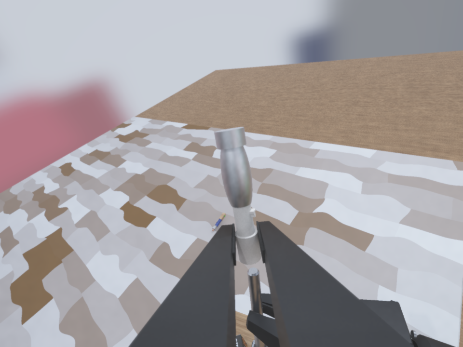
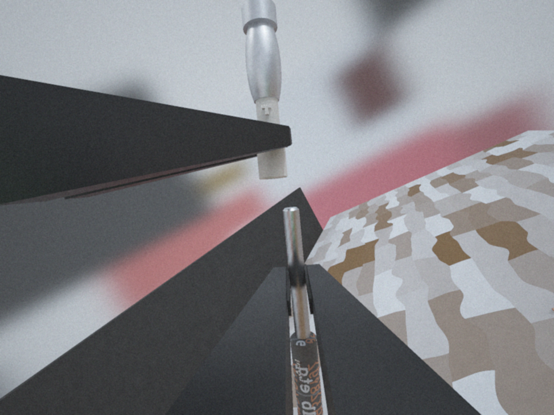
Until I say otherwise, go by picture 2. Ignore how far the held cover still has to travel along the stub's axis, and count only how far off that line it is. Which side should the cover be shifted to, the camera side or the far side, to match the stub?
The far side, 1.3 mm.

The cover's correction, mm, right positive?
7.0 mm

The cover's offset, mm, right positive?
-7.0 mm

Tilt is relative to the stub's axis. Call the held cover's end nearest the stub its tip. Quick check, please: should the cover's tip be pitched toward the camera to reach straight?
No

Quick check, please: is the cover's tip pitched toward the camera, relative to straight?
Yes

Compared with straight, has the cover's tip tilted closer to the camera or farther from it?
Closer to the camera.
